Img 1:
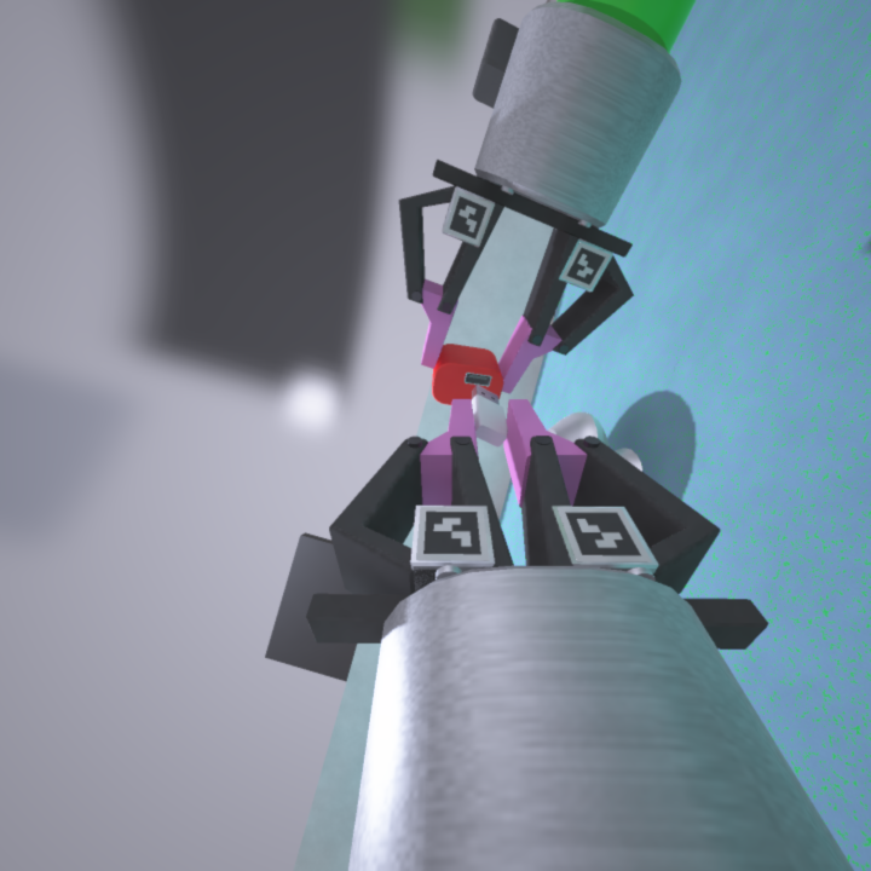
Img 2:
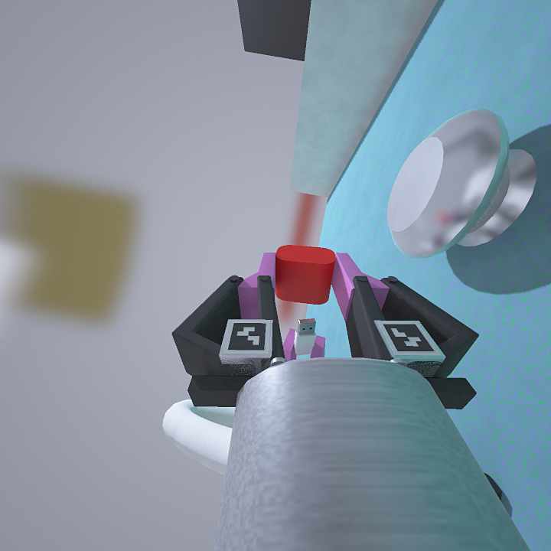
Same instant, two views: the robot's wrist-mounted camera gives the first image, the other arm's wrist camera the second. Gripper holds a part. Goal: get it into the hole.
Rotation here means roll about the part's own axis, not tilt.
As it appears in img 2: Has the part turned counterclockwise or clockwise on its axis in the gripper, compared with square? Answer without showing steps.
Counterclockwise
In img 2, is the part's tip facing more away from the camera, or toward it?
Toward
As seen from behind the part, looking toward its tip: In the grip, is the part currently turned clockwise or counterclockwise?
Clockwise
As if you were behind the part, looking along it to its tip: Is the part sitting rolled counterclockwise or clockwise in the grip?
Clockwise
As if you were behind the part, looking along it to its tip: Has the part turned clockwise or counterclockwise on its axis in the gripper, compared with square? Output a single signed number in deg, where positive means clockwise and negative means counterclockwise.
29
